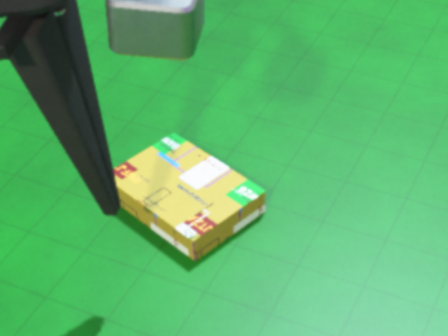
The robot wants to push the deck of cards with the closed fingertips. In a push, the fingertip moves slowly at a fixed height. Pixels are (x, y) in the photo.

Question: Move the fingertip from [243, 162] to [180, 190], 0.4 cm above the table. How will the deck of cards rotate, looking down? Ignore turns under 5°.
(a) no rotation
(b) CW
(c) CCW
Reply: c
